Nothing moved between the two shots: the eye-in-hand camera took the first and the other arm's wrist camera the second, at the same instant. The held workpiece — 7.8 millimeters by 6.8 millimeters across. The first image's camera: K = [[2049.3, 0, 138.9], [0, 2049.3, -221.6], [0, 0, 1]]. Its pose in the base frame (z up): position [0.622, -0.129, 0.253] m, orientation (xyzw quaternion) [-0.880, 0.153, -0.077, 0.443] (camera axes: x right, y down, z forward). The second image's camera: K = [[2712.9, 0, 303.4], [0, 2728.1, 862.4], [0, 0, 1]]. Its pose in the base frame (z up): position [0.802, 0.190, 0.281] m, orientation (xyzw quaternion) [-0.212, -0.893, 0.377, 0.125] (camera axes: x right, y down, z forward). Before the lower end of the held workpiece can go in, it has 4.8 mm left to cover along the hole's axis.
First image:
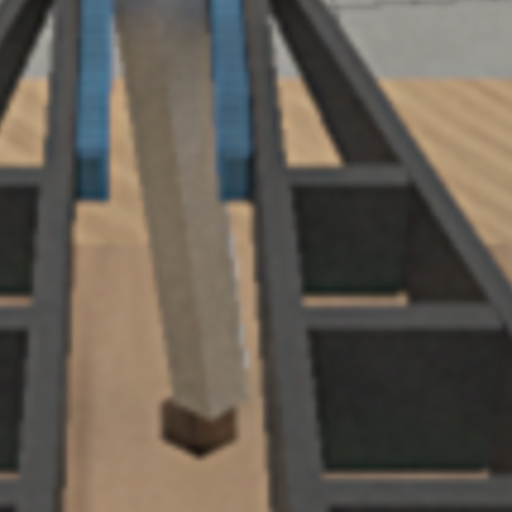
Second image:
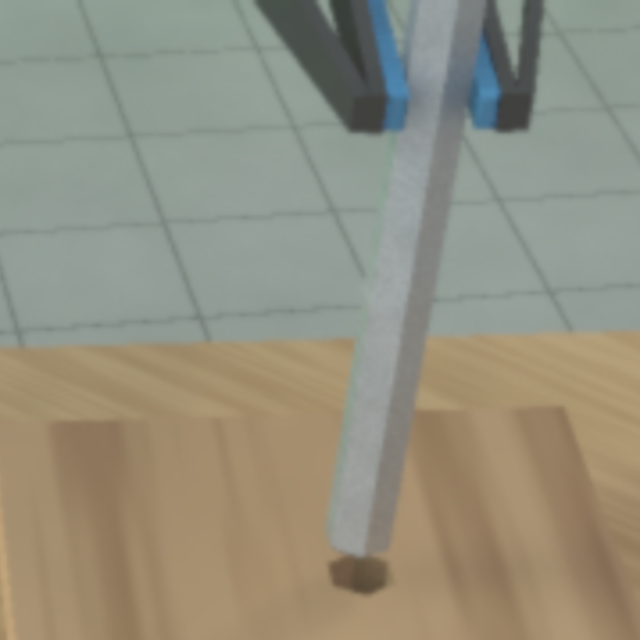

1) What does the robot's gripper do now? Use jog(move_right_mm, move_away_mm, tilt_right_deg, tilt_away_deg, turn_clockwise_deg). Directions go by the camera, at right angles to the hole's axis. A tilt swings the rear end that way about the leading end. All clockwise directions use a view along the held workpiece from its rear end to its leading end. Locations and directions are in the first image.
jog(-1.0, -0.7, 5, 7, 0)
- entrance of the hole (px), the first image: [198, 421]
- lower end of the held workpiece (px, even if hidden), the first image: [210, 383]
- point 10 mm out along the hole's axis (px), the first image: [200, 352]
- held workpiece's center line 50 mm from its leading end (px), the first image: [164, 32]
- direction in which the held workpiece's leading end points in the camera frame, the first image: [0.09, 0.73, 0.68]
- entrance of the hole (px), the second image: [361, 573]
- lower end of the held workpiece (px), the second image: [356, 543]
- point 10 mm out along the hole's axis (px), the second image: [368, 501]
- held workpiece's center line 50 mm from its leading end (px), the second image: [428, 116]
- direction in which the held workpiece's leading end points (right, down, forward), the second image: [-0.14, 0.80, 0.58]
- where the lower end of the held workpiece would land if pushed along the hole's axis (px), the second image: [353, 577]
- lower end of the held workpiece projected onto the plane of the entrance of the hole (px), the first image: [209, 415]
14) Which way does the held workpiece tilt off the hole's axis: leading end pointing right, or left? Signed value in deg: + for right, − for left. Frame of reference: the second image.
-3.7
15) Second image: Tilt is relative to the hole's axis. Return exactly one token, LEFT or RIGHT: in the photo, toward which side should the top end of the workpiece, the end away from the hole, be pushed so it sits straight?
LEFT
